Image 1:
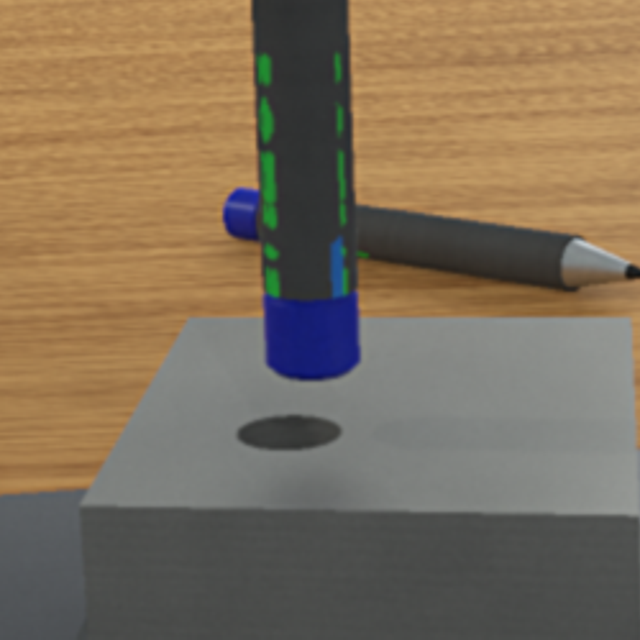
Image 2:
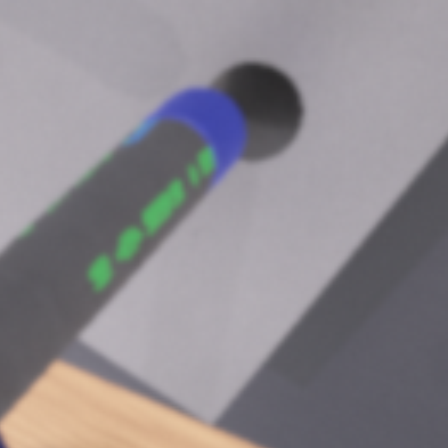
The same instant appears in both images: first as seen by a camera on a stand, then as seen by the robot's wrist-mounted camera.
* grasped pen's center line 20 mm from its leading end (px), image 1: (307, 198)
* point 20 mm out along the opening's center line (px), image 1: (280, 263)
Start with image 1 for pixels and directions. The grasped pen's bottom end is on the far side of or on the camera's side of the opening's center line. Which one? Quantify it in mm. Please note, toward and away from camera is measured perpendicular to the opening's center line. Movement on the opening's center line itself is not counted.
0 mm
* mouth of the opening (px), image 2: (250, 113)
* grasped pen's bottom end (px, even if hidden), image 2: (201, 131)
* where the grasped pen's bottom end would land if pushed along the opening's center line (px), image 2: (226, 105)
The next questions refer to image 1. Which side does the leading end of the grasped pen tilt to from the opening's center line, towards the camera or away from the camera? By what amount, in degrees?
1 degree away
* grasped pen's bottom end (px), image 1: (313, 368)
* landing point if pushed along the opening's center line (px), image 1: (316, 430)
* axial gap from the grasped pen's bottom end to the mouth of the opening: 7 mm
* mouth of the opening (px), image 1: (289, 432)
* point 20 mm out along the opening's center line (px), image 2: (183, 188)
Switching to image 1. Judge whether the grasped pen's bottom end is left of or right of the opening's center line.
right
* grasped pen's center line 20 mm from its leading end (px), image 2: (125, 207)
